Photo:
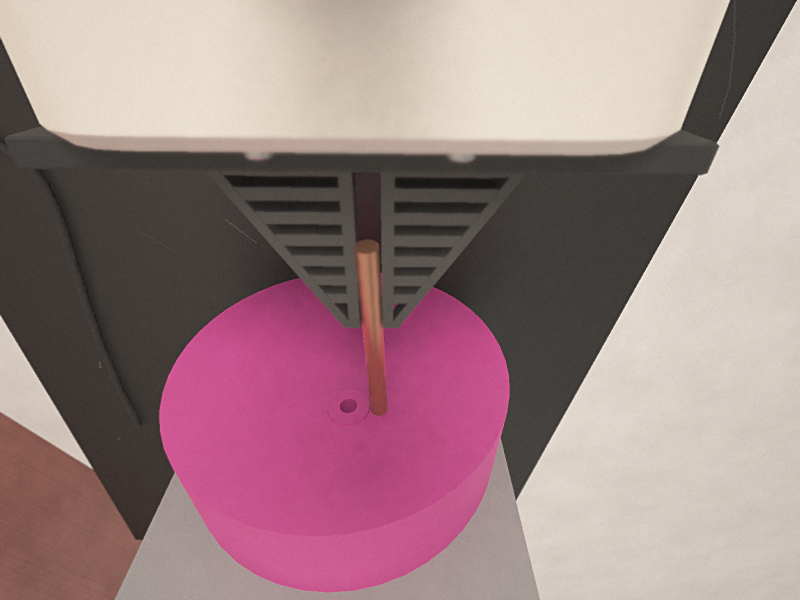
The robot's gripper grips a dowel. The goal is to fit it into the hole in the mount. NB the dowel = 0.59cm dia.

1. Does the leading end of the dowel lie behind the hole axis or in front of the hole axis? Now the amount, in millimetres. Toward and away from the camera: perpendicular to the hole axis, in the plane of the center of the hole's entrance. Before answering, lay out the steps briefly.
Leading end at (379, 408), hole at (348, 405)
Gap along the axis ≈ 0.4 mm
Pushed straight in, it lands at (379, 409)
Its miss has a component of 6.2 px toward the viewer
Scale that way ≈ 2.35 px/mm
Offset = 6.2 / 2.35 = 2.6 mm
Answer: 2.6 mm in front
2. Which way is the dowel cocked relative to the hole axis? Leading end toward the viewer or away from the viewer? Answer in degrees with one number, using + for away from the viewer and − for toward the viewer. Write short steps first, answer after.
Leading end at (379, 408)
50 mm back along its center line: (370, 300)
If it were straight, that would be at (375, 288)
The difference has a component of 10.6 px toward the viewer
At about 2.21 px/mm, that's 10.6 / 2.21 = 4.8 mm
Its tail end leans asin(4.8 / 50) = 6° that way, so its leading end points away from the viewer
Answer: 6
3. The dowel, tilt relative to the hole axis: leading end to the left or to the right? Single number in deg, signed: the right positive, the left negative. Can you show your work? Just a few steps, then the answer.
Leading end at (379, 408)
50 mm back along its center line: (370, 300)
If it were straight, that would be at (375, 288)
The difference has a component of 5.9 px to the left
At about 3.78 px/mm, that's 5.9 / 3.78 = 1.6 mm
Its tail end leans asin(1.6 / 50) = 2° that way, so its leading end points to the right
Answer: 2
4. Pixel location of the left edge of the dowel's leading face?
(370, 409)
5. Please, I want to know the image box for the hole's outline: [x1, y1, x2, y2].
[339, 398, 357, 412]
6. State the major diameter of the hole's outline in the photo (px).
18
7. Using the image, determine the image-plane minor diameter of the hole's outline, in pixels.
14
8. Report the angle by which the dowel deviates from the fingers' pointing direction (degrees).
8
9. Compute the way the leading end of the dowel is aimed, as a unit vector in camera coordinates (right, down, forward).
[0.02, 0.75, 0.66]
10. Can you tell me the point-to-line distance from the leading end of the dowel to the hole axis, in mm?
10.8
